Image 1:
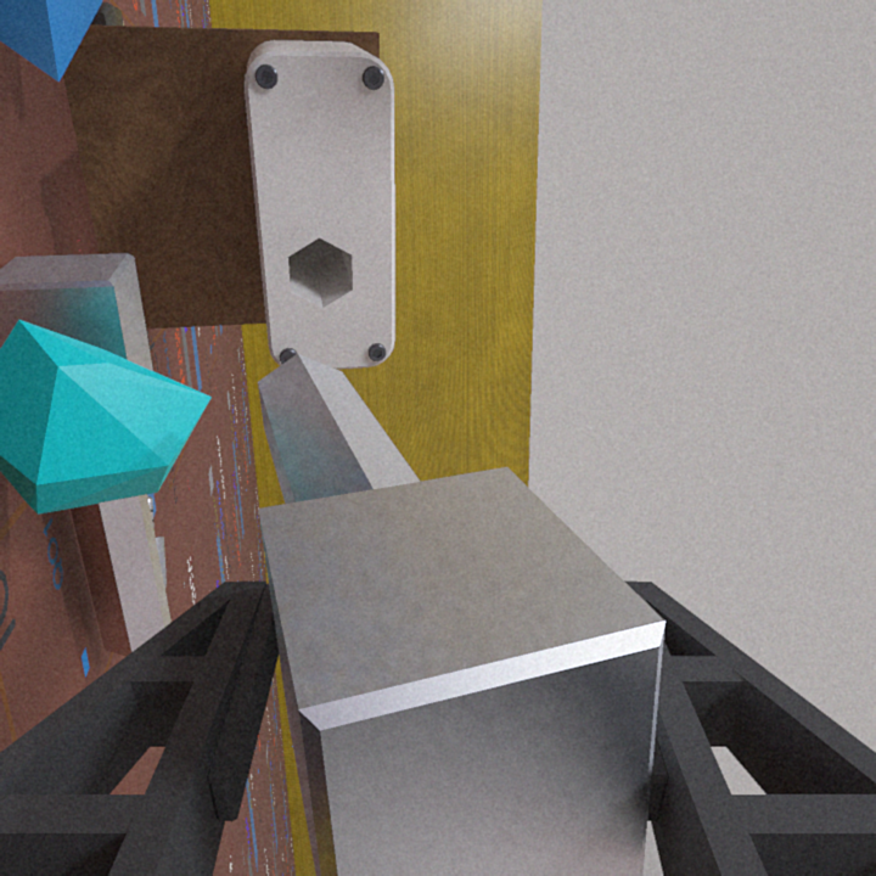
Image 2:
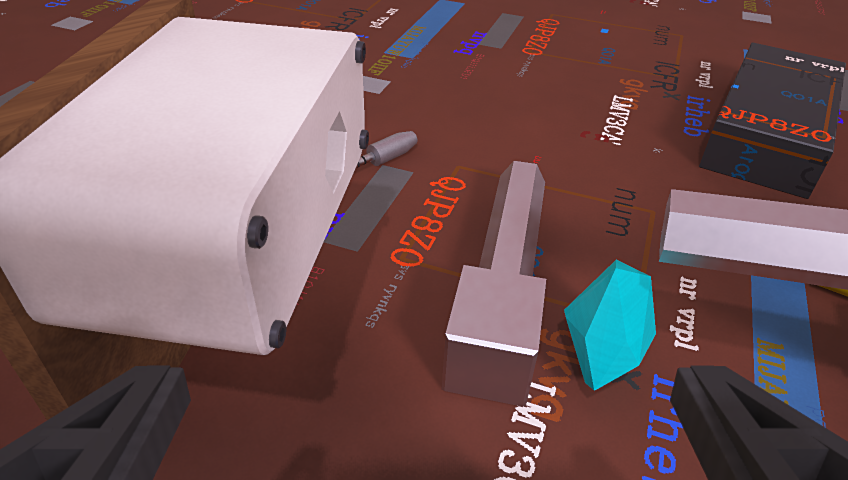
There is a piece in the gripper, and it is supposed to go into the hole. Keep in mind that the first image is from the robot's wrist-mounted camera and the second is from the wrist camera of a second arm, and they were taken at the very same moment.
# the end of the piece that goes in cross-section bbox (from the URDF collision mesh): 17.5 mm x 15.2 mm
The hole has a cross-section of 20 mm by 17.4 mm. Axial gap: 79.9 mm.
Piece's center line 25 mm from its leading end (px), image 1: (325, 448)
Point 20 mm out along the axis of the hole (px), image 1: (326, 298)
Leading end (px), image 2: (664, 225)
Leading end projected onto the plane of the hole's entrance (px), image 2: (336, 187)
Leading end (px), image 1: (303, 399)
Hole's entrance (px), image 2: (336, 153)
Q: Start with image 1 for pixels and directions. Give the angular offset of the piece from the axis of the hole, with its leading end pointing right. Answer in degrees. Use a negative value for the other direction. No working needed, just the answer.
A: -6.7
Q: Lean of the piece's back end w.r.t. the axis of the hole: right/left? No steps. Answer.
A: Right
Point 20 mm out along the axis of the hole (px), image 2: (417, 161)
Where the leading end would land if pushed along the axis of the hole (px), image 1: (289, 265)
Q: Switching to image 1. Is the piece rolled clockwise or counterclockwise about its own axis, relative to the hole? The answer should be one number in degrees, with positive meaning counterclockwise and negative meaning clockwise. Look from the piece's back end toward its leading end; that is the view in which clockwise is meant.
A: 1.5
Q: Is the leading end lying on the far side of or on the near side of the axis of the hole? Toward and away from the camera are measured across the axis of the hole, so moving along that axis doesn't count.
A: Near side
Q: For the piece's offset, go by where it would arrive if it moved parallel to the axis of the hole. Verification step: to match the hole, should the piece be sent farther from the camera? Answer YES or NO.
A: YES
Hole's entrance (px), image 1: (321, 273)
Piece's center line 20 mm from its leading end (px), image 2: (757, 238)
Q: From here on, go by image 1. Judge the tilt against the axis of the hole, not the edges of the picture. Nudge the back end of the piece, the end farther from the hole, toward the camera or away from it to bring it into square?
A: Away from it
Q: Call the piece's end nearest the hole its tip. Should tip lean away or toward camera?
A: toward
